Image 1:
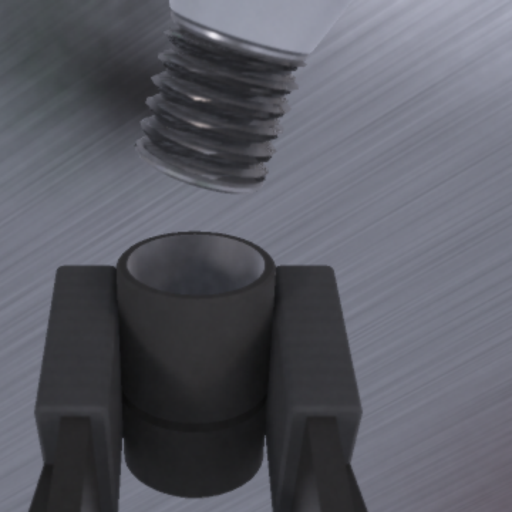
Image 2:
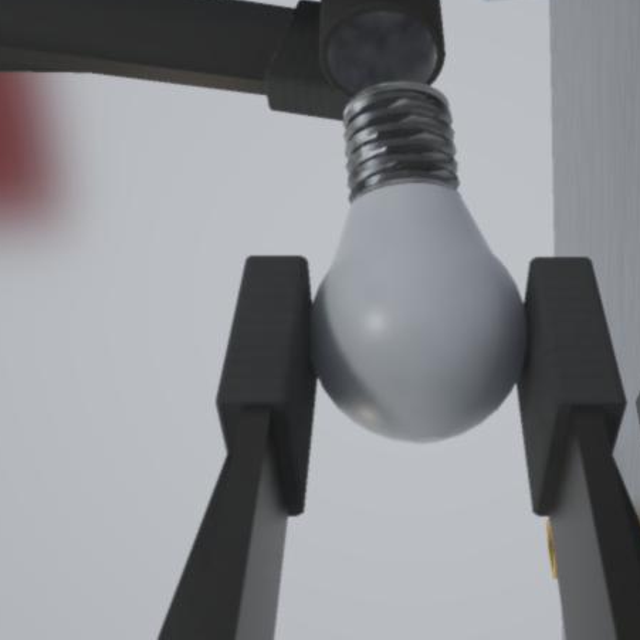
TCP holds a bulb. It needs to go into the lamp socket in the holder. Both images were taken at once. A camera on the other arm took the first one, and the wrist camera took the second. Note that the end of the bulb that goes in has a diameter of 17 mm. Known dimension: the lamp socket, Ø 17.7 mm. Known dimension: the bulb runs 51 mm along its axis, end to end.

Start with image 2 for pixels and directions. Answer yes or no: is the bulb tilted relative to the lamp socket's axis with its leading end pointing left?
yes

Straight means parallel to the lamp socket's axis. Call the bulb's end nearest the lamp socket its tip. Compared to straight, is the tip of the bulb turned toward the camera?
Yes

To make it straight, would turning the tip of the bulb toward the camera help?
No

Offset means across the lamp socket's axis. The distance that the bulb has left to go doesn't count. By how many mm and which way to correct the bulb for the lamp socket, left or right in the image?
1.9 mm left

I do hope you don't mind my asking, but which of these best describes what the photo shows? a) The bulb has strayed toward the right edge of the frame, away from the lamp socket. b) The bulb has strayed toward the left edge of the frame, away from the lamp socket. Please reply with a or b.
a

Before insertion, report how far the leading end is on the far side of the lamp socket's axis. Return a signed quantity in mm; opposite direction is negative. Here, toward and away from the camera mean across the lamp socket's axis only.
0.3
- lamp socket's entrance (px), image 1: (195, 262)
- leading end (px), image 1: (198, 168)
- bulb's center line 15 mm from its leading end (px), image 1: (236, 45)
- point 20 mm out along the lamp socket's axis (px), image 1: (197, 107)
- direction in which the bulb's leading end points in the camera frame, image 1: [-0.28, 0.85, 0.45]
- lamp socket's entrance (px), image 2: (382, 57)
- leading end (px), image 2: (396, 109)
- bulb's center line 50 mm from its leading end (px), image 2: (427, 431)
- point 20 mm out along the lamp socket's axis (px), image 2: (385, 145)
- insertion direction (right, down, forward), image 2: [-0.04, -0.82, 0.58]
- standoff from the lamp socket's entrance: 11.9 mm
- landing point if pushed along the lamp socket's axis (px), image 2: (393, 58)
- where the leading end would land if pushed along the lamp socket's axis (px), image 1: (197, 256)

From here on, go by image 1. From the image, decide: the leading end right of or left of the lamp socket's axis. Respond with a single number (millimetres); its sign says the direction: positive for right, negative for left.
0.2

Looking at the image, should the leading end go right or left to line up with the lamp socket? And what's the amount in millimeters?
left, 0.2 mm

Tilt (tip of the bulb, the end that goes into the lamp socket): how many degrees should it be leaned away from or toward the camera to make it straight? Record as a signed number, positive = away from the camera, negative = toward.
4°

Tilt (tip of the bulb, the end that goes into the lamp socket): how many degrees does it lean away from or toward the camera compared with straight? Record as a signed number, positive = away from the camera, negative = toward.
-4°
